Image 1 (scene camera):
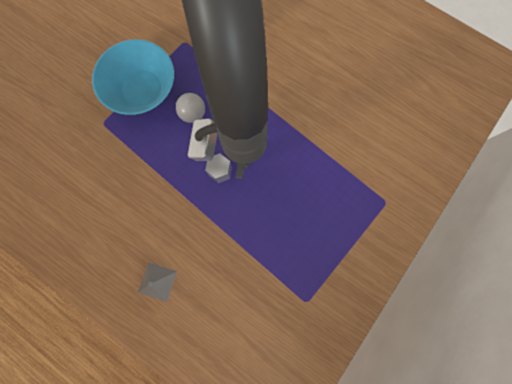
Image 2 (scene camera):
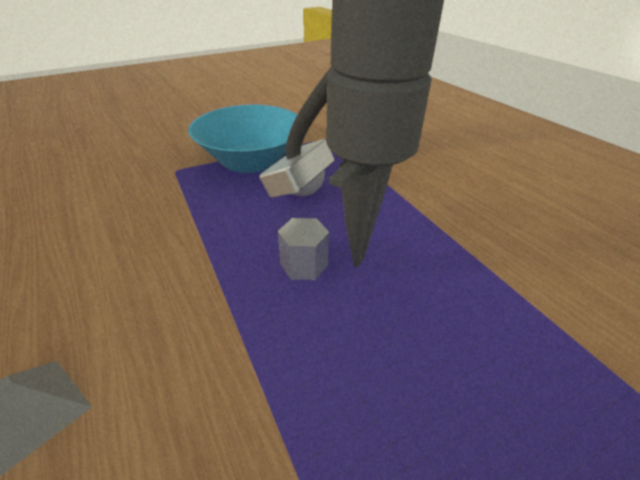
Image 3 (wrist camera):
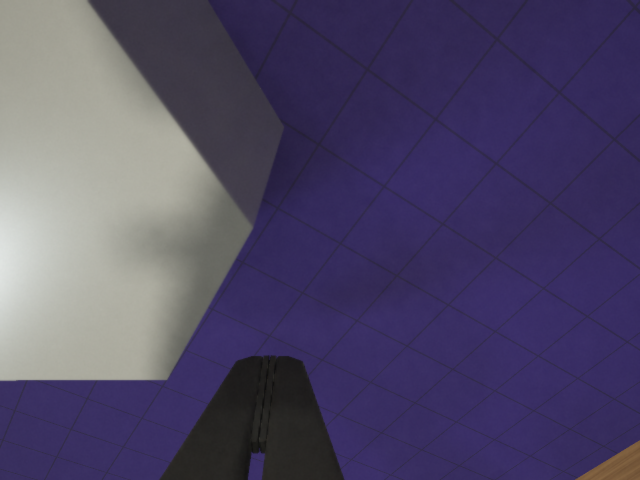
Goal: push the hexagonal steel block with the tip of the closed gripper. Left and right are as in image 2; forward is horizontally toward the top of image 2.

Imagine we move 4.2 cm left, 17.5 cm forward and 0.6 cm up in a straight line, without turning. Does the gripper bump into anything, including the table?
Yes.
